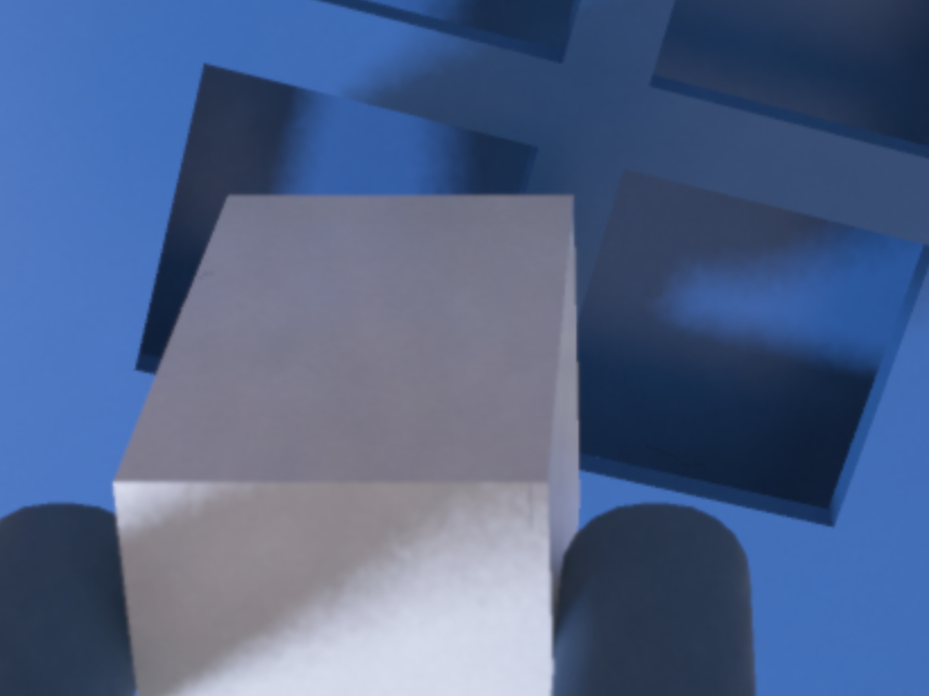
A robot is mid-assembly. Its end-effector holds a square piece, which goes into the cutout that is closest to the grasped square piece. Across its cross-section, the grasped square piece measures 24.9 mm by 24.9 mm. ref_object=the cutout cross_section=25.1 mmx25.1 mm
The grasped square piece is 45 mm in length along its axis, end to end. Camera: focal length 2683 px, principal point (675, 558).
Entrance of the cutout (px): (333, 260)
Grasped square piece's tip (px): (409, 353)
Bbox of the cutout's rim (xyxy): [134, 62, 538, 442]
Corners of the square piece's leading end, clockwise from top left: (227, 195), (573, 195), (579, 502), (254, 502)
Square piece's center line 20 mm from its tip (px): (383, 476)
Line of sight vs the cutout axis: 22°
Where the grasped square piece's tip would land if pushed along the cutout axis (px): (408, 318)

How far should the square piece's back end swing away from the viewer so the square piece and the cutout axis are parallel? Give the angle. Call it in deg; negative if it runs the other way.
-1

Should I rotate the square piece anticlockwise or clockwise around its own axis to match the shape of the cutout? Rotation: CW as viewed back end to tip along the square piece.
Clockwise

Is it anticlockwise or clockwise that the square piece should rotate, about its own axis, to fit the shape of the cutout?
Clockwise

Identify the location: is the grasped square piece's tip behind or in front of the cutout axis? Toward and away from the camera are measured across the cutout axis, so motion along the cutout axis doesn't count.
Behind

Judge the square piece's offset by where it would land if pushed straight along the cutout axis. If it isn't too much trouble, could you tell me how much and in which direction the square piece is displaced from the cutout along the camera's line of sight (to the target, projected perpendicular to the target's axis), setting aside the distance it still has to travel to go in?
4.6 mm away from the camera
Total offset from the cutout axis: 7.3 mm
